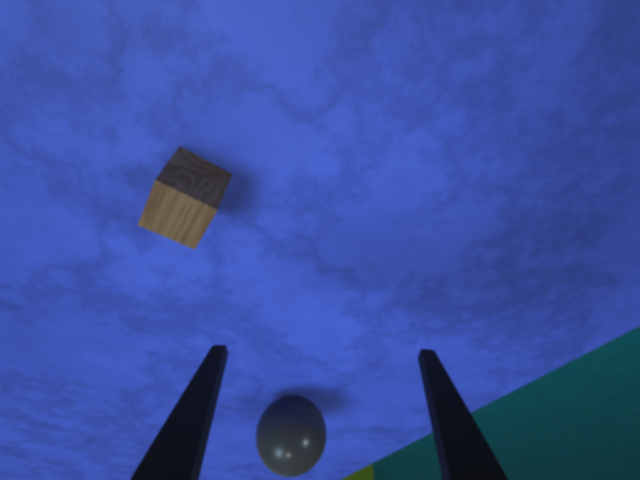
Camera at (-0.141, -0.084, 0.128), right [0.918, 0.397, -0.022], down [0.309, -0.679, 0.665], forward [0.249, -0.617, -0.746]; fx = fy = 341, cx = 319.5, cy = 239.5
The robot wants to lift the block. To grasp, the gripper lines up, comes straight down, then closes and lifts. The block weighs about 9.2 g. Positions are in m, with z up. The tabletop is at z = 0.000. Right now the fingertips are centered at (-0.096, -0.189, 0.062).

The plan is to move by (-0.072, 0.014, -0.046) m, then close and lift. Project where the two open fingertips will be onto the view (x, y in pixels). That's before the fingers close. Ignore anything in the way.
(80, 182) and (261, 185)

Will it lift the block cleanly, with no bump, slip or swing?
No

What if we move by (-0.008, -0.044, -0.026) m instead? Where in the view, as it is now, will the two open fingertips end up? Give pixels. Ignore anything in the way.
(203, 339) and (344, 342)

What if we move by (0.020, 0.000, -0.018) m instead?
(283, 321) and (451, 324)

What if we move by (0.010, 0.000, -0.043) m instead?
(268, 271) and (419, 273)

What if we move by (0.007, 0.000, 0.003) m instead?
(244, 359) and (437, 363)

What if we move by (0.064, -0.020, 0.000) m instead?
(356, 402) and (513, 406)

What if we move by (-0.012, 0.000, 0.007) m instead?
(189, 359) and (394, 364)
